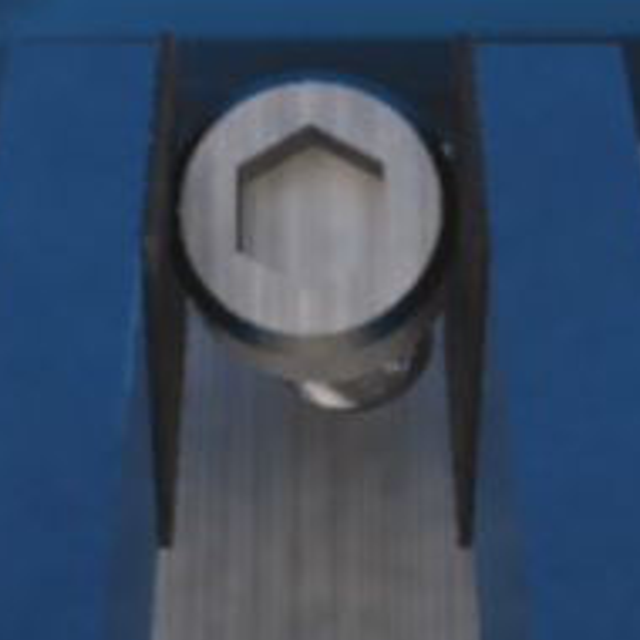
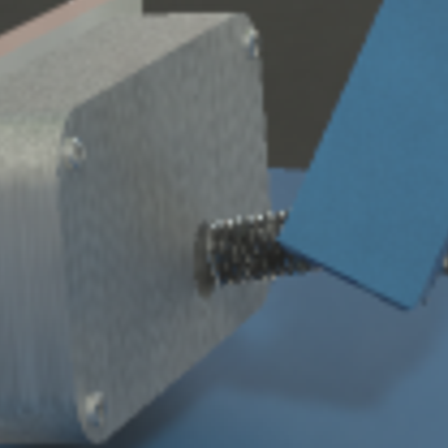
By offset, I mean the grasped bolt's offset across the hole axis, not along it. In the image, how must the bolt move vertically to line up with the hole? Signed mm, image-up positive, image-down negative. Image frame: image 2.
-1.0 mm
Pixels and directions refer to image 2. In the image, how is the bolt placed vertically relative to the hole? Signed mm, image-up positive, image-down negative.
+1.0 mm
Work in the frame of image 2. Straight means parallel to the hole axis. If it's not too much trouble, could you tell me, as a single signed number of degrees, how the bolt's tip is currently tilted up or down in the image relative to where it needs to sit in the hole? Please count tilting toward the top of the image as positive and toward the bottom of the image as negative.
-8°
